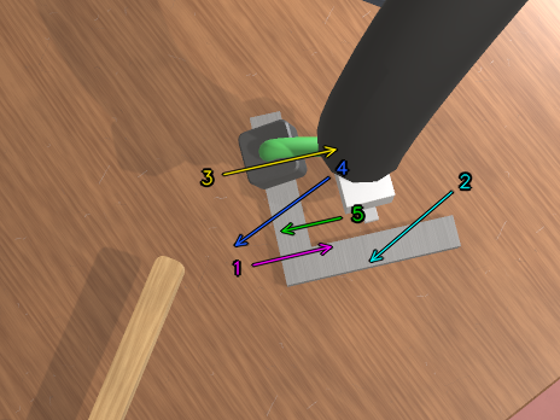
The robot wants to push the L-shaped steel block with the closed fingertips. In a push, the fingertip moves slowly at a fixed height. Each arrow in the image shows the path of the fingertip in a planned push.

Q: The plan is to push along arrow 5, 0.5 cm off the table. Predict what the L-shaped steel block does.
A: It slides along with almost no turn.
